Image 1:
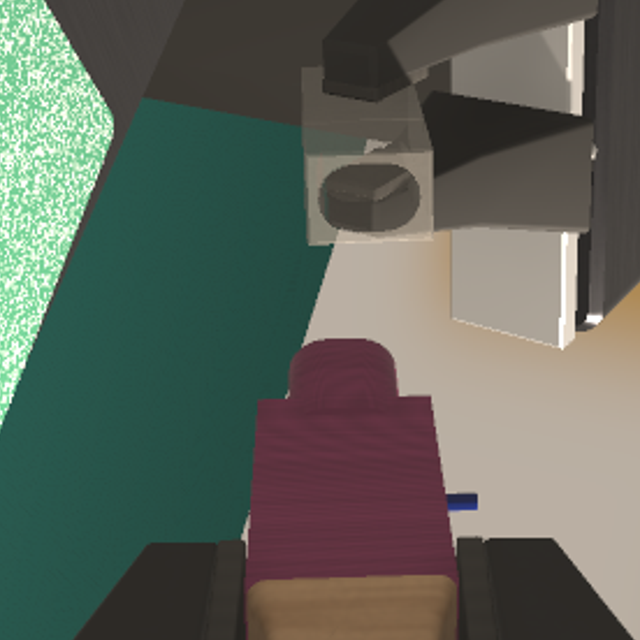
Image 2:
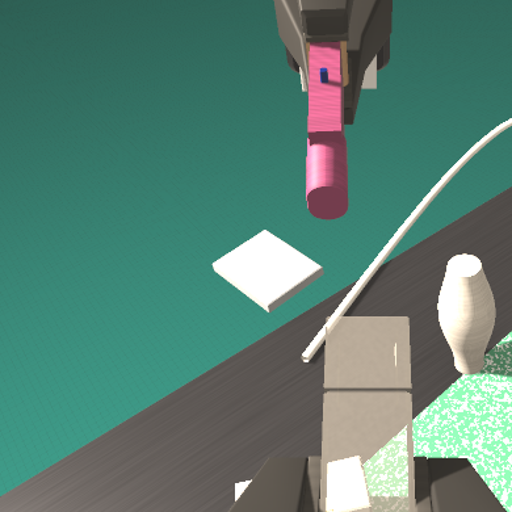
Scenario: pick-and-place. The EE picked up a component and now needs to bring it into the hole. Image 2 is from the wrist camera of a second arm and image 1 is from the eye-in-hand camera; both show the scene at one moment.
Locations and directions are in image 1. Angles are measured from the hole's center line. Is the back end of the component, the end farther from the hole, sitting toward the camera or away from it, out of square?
Away from it
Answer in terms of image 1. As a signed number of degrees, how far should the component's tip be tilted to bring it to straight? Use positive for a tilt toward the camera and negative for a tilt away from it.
-2°
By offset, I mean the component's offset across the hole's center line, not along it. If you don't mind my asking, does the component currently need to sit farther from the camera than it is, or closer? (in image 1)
closer
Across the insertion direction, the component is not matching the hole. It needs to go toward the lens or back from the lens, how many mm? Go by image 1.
Toward the lens, 7.2 mm.
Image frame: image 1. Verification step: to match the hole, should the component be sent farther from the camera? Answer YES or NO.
NO
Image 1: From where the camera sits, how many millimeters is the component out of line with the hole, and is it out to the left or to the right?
5.2 mm, to the left
